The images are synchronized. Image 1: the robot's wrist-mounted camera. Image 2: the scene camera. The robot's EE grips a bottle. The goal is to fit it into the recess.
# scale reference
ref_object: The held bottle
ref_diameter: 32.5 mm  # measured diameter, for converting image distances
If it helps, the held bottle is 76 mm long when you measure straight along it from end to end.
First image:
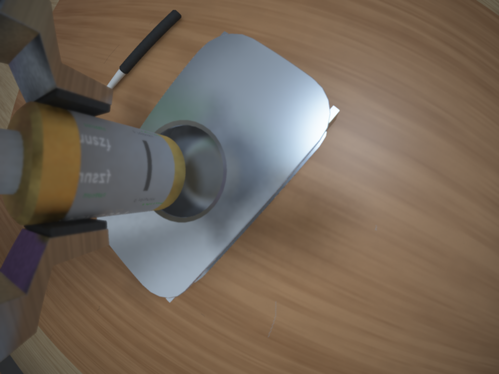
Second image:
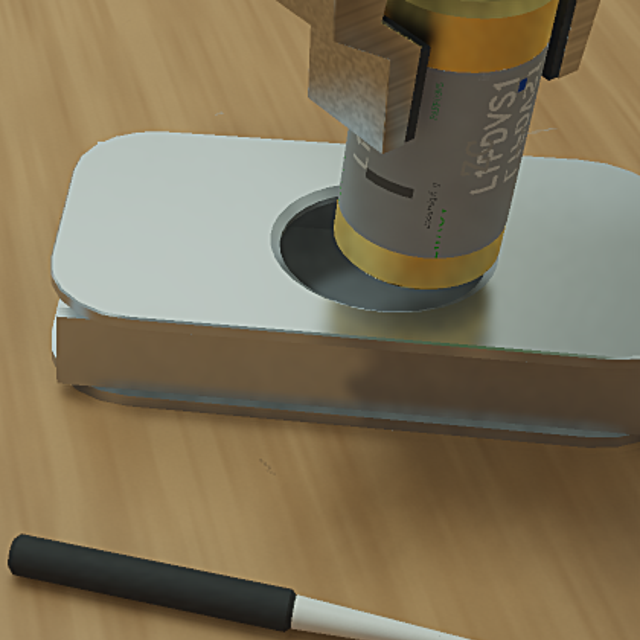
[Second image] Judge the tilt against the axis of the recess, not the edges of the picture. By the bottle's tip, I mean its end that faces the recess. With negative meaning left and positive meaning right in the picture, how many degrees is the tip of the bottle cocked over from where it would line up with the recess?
-2°
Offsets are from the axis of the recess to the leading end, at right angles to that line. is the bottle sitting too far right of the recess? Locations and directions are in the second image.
yes
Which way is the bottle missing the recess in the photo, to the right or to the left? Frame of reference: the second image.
It's missing it to the right.
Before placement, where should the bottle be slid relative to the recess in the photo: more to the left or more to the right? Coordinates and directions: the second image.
It should be slid more to the left.
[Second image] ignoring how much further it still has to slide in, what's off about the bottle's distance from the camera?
it's too close
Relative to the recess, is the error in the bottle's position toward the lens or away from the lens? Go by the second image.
Toward the lens
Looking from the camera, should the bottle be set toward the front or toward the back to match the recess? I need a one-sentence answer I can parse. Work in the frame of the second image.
It should be set toward the back.
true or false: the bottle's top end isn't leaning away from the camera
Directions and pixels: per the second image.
true
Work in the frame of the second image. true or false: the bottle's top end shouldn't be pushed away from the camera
false
